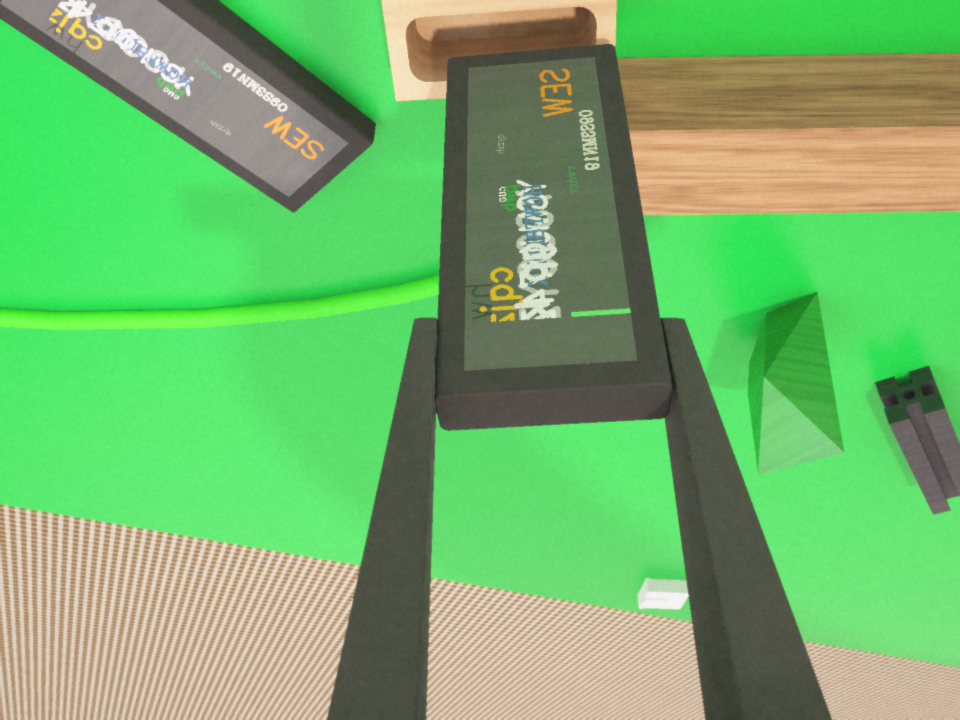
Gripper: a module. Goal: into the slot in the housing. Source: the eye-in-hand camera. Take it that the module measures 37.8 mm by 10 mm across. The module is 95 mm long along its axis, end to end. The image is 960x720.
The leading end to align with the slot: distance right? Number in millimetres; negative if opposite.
-6.7

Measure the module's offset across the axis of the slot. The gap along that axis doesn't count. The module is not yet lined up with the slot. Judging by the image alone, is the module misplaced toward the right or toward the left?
Toward the right

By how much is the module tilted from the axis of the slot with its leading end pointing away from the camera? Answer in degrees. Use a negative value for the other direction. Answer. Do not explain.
-9

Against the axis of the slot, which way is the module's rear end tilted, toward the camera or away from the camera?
away

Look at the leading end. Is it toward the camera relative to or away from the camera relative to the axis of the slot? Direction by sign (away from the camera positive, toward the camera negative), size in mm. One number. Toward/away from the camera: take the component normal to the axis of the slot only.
+4.1

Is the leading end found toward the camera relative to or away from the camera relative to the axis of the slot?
away

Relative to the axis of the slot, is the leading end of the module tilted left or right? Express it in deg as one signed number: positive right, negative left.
0

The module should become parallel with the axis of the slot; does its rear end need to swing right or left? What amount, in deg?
0°

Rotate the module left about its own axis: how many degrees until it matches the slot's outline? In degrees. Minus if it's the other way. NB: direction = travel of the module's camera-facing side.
-1

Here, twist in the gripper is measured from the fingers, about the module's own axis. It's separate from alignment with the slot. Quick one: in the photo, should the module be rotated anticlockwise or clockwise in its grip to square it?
It should be rotated clockwise in its grip.

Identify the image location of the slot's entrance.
(501, 45)

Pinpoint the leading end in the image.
(531, 69)

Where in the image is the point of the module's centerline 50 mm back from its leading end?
(540, 219)

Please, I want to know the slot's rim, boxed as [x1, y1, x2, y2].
[403, 5, 597, 83]

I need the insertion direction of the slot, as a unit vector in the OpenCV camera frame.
[0.02, -0.68, 0.73]

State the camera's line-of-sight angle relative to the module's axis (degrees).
34°

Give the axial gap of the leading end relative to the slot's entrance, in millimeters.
4.2 mm

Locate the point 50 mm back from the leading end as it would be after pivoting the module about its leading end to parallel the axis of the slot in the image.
(538, 187)

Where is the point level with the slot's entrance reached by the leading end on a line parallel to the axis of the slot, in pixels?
(531, 61)
